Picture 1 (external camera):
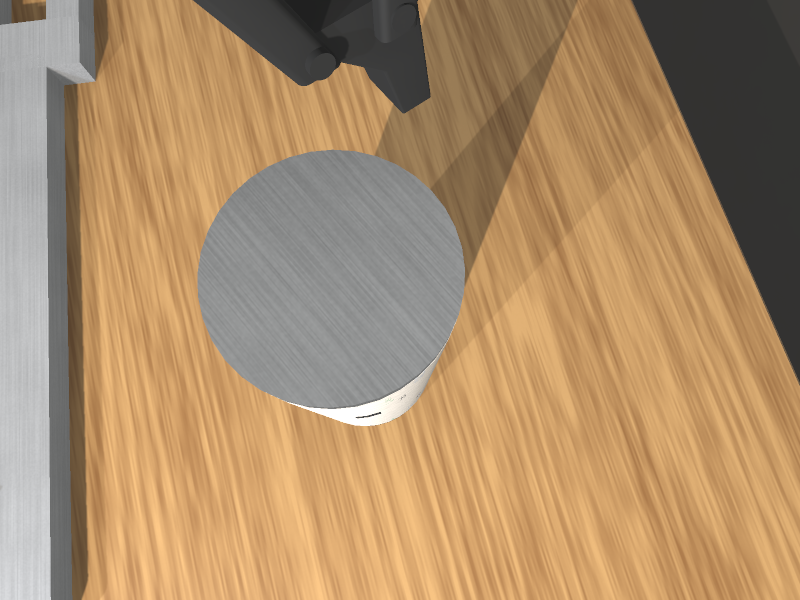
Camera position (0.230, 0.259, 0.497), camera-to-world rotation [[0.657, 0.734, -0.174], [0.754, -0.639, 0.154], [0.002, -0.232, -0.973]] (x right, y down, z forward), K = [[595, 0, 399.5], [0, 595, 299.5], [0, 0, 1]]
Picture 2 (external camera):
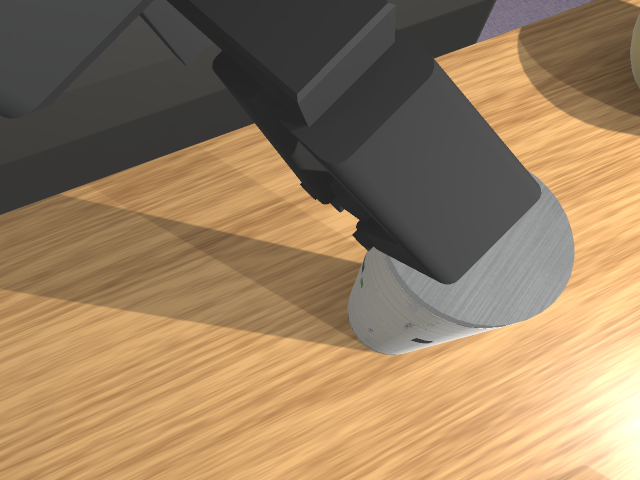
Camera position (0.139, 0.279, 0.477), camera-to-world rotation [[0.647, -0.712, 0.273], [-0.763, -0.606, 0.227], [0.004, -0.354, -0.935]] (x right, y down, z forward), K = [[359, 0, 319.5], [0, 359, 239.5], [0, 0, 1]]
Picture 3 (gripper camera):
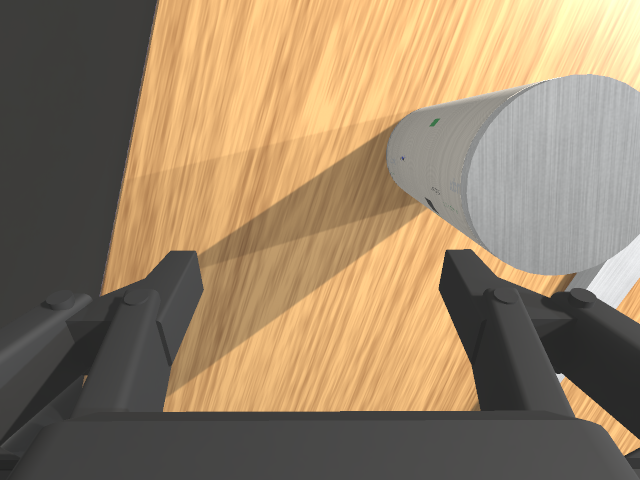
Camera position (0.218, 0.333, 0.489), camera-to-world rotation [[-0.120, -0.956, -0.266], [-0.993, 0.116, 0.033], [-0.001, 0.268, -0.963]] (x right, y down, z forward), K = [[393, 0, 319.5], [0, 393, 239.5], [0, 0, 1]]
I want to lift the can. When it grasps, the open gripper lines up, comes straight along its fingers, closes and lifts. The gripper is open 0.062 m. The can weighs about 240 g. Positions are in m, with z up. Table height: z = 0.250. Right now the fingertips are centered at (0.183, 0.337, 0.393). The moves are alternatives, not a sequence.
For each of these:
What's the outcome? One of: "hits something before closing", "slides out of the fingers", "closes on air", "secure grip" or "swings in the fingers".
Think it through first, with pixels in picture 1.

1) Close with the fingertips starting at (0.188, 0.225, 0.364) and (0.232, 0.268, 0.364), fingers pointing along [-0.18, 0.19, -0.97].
Open fingertips: (159, 394) and (437, 420)
Their height above the table: 0.114 m
Way in: clear.
The fingers overlap it by 0.019 m from their tips.
They meet a corner or a slope.
That's too steep for friction to hold.
Answer: slides out of the fingers

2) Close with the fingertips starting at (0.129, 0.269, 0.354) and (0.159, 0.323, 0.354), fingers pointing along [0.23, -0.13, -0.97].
Open fingertips: (178, 120) and (405, 78)
Their height above the table: 0.104 m
Way in: clear.
Between the pads: nothing. They close 0.028 m to the side of it.
Answer: closes on air

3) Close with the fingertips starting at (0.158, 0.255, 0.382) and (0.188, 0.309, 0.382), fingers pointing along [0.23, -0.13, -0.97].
Open fingertips: (160, 186) and (450, 130)
Their height above the table: 0.132 m
Way in: clear.
The fingers overlap it by 0.002 m from their tips.
They meet a corner or a slope.
That's too steep for friction to hold.
Answer: slides out of the fingers

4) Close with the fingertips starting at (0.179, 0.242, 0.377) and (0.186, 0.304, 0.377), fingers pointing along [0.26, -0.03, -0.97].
Open fingertips: (178, 304) and (423, 150)
Their height above the table: 0.127 m
Way in: clear.
The fingers overlap it by 0.009 m from their tips.
Width at the pads: 0.049 m
Once gripped, the pads press on it about 20° from head-on.
Weight: about 240 g
Center of mass: (355, 332)
The pads can hold that.
Answer: secure grip

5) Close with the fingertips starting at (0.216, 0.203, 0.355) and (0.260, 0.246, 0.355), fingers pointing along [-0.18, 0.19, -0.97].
Open fingertips: (169, 558) and (447, 585)
Their height above the table: 0.105 m
Way in: clear.
Between the pads: nothing. They close 0.030 m to the side of it.
Answer: closes on air
